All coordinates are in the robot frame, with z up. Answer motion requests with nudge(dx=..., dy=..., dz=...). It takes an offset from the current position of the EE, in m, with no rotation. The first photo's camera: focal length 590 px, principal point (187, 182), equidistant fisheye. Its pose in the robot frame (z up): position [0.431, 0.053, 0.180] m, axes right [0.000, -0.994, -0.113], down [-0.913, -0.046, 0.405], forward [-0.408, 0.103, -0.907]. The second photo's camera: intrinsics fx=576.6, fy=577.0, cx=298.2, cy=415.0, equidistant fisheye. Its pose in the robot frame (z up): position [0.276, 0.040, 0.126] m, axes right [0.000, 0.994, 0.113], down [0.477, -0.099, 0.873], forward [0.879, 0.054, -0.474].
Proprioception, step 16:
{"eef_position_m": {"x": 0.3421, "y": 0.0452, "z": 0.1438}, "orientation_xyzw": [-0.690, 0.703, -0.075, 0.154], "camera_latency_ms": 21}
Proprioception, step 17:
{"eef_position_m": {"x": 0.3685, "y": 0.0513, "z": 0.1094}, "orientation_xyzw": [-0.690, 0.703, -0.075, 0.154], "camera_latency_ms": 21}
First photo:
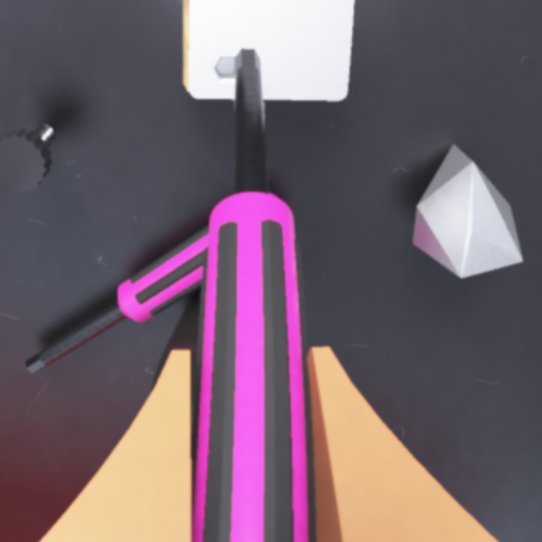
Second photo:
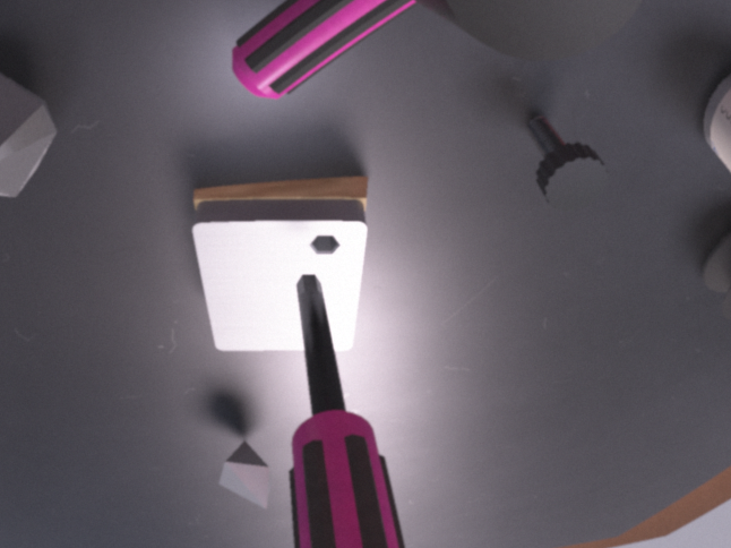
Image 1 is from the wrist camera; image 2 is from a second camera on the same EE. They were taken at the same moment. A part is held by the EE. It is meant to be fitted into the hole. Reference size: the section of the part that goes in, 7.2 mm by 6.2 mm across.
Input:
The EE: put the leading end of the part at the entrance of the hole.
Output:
nudge(dx=-0.0057, dy=0.0057, dz=-0.0089)
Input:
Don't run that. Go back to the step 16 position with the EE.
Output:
nudge(dx=-0.0264, dy=-0.0061, dz=0.0344)
